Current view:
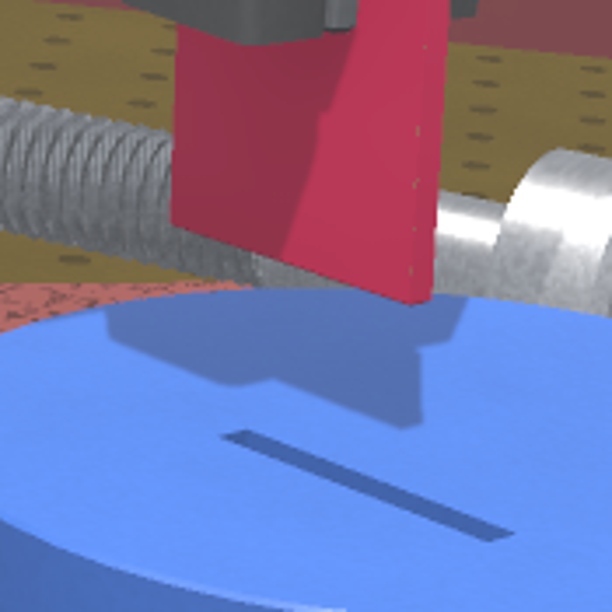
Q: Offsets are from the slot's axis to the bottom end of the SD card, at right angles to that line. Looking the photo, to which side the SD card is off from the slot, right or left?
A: Left

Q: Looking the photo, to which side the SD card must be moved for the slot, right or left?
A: Right

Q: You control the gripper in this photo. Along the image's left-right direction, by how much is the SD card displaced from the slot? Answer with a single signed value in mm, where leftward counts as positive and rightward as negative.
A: +5.6 mm

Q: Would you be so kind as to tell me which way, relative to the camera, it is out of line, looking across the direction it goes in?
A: Away from the camera
